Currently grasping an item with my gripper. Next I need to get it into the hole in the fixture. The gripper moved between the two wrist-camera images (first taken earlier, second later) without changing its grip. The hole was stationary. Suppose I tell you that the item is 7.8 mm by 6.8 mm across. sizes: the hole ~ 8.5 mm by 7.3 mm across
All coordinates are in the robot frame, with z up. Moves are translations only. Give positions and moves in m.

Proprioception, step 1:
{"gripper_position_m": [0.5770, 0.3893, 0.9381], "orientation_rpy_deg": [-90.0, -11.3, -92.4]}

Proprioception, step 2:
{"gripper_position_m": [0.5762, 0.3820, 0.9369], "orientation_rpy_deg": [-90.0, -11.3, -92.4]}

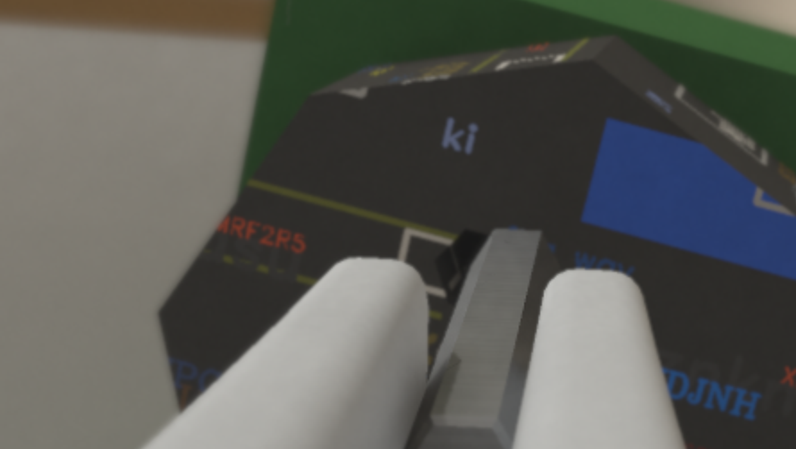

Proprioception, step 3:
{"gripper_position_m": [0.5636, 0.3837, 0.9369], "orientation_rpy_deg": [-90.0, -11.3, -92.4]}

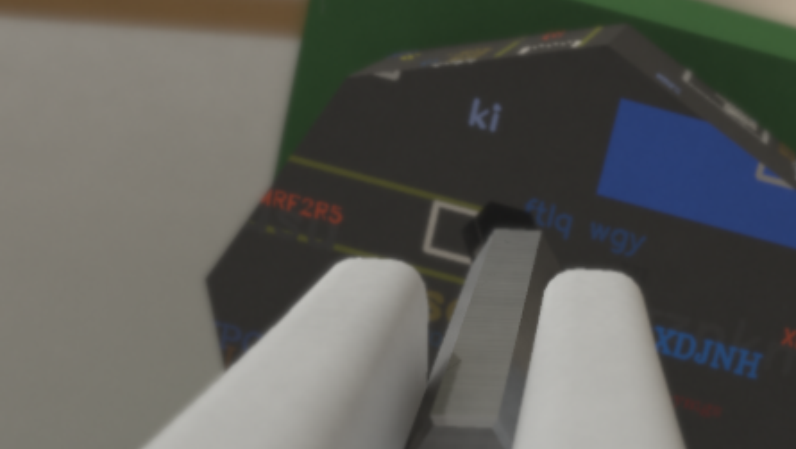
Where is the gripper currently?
[0.5636, 0.3837, 0.9369]
